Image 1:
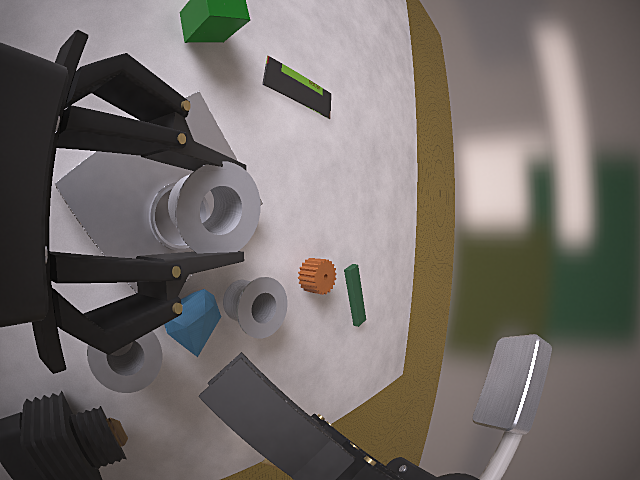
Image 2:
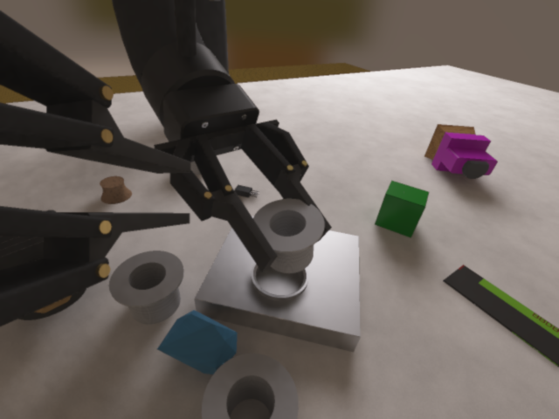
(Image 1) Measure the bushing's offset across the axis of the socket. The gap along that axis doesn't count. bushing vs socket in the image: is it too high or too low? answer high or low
high
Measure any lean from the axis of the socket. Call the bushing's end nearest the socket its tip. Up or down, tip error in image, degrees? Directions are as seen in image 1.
Up 9.3°
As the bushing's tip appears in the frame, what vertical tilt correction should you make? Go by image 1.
Tip tilted down
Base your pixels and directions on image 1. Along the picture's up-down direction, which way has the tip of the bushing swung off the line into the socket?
Upward
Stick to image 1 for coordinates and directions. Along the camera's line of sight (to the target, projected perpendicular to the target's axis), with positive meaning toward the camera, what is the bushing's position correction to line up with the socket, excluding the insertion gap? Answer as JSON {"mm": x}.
{"mm": 1.9}
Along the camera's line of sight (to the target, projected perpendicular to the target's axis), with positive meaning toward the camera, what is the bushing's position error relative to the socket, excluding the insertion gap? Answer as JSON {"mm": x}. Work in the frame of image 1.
{"mm": -1.9}
